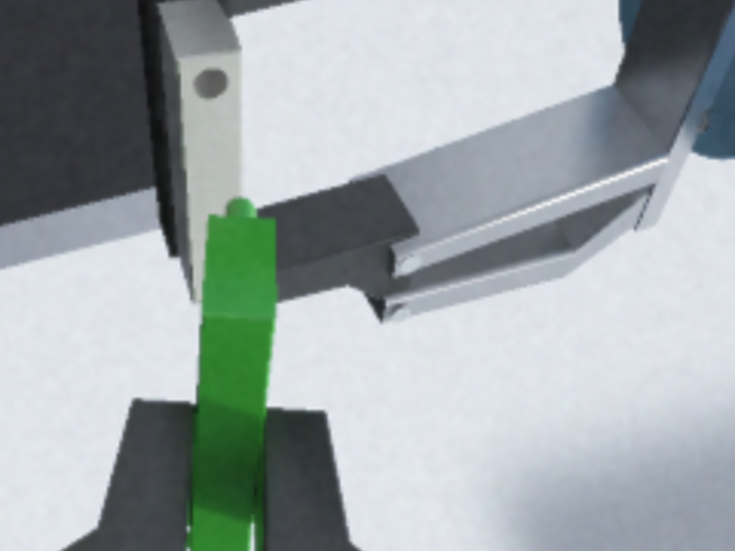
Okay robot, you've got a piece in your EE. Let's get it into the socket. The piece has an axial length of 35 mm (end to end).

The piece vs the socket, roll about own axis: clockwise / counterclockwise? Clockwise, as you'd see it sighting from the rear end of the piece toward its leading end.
clockwise
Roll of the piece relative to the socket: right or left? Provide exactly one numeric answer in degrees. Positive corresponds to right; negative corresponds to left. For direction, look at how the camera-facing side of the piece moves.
+6
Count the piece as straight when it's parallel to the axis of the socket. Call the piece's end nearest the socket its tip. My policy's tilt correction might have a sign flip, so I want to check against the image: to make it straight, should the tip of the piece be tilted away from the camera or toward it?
The tip should be tilted toward the camera.
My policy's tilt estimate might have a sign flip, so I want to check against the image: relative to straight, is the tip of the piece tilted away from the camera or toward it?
The tip is tilted away from the camera.
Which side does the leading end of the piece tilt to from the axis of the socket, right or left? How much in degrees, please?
right, 11 deg
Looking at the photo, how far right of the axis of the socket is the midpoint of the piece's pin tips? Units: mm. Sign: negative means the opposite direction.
-3.7
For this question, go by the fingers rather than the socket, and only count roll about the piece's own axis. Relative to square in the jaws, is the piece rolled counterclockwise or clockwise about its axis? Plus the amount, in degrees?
0 deg
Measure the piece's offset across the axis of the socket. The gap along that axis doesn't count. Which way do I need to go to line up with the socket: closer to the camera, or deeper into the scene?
Closer to the camera.
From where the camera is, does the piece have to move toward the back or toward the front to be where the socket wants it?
front
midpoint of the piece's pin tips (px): (231, 326)
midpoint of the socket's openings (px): (214, 194)
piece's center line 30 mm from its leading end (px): (226, 453)
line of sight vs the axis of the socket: 45 deg
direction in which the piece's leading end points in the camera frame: [0.01, -0.70, 0.71]
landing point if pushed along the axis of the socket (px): (207, 248)
